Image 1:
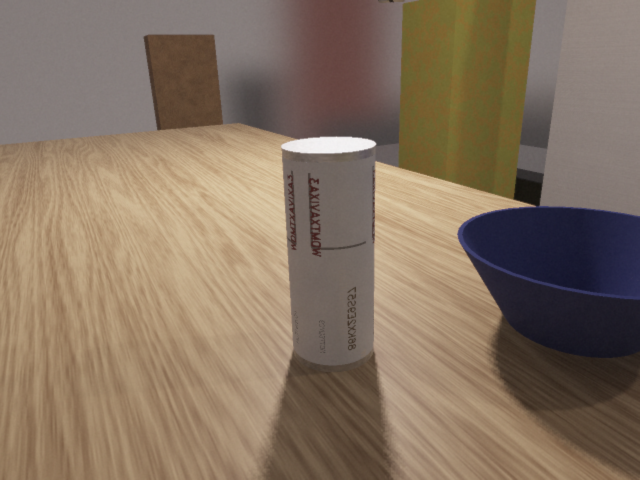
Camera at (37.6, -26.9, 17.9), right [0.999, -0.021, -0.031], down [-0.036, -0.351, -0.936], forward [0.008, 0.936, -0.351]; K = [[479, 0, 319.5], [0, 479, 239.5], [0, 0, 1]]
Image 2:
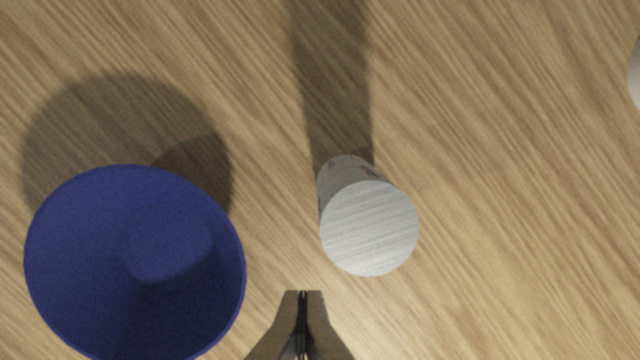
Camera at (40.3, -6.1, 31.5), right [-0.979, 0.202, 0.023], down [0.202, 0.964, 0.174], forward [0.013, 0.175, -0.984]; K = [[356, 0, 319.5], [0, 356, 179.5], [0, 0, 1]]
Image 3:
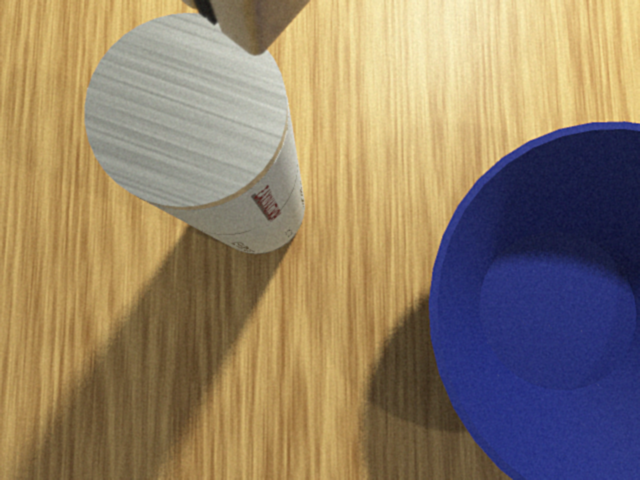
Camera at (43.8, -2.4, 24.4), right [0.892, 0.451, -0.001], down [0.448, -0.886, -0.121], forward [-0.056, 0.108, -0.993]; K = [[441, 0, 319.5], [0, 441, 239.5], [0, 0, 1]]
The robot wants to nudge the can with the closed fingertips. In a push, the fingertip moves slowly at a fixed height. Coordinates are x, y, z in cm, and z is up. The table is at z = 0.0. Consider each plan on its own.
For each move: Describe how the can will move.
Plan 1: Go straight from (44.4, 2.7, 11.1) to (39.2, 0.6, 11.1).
It starts to tip over.
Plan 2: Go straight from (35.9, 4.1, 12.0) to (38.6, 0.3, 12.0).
It starts to tip over.
